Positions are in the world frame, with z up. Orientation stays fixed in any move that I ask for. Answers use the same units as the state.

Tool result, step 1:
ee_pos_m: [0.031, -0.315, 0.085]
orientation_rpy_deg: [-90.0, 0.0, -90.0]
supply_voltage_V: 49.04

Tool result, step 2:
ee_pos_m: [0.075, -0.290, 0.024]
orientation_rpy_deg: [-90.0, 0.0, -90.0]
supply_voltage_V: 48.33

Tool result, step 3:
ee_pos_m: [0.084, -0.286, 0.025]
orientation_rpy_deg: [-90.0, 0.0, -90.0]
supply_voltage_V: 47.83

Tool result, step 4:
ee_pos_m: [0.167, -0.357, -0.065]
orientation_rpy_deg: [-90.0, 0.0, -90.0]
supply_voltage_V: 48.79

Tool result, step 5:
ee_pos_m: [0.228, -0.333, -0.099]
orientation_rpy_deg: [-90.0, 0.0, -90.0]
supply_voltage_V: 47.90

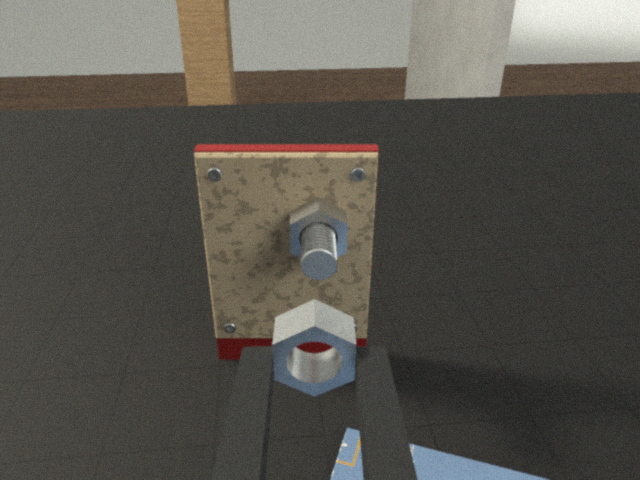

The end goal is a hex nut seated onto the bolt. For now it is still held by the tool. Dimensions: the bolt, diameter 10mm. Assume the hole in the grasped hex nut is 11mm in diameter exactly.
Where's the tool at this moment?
[0.228, -0.333, -0.099]
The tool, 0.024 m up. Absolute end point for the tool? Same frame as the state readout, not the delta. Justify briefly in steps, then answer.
Now at [0.228, -0.333, -0.099]
Move by [0.000, 0.000, 0.024]
x: 0.228 + 0.000 = 0.228
y: -0.333 + 0.000 = -0.333
z: -0.099 + 0.024 = -0.075
=> [0.228, -0.333, -0.075]
